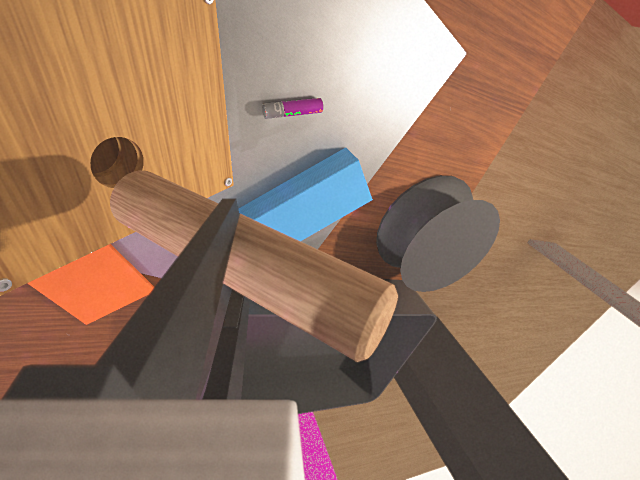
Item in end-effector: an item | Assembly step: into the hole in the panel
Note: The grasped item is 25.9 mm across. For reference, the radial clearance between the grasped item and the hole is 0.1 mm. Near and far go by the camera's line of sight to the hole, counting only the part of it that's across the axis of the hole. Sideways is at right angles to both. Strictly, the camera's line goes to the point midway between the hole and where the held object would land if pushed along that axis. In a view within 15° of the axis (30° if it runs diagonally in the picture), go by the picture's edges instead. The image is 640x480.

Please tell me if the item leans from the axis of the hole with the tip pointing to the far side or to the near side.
near side

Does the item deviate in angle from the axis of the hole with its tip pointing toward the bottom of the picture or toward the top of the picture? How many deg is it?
down, 2°

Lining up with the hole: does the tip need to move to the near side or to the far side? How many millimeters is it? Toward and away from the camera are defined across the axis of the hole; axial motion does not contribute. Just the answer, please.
far side, 3.8 mm

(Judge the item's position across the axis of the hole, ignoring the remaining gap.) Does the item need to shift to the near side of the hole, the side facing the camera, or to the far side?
far

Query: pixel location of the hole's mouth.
(118, 163)

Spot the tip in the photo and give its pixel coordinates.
(136, 197)

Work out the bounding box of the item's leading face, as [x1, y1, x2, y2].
[112, 173, 158, 220]

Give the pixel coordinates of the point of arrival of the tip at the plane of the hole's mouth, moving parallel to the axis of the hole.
(100, 175)

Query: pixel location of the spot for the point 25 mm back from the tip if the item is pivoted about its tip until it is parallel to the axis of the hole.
(171, 218)
